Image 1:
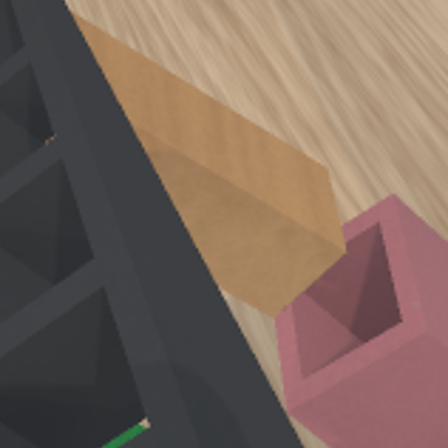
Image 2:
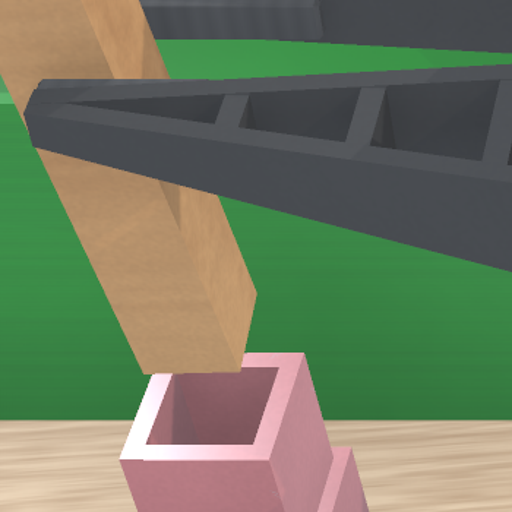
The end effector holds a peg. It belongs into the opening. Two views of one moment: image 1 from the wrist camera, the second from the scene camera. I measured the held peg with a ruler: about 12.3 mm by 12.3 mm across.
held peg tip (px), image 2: (201,334)
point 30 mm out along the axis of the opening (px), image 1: (165,148)
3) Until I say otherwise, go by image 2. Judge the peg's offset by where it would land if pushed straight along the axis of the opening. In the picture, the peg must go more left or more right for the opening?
More left
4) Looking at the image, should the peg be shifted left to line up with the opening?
Yes
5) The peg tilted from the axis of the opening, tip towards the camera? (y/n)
no
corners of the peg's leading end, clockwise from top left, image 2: (163,297), (257,294), (240,373), (144,375)
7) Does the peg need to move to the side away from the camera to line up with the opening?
No
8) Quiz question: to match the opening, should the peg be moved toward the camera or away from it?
Toward it
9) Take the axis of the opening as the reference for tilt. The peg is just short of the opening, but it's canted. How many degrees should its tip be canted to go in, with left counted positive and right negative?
+4°
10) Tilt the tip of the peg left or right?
Left
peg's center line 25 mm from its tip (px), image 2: (143,203)
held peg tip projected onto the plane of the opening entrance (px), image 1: (358,290)
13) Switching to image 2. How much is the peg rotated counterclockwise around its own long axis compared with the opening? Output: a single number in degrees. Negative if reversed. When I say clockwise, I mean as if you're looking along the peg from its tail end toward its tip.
2
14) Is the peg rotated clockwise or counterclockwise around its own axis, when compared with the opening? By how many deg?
2° counterclockwise
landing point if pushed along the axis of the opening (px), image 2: (219,391)
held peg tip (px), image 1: (303,242)
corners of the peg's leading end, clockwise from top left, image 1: (261,233), (329,169), (348,252), (275,319)
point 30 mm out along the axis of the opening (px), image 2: (154,221)
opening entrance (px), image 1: (341,298)
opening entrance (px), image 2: (213,405)
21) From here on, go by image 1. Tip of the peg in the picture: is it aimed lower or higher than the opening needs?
higher
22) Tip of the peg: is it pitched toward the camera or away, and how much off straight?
Toward, 5°
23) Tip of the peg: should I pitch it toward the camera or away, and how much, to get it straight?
Away, 5°
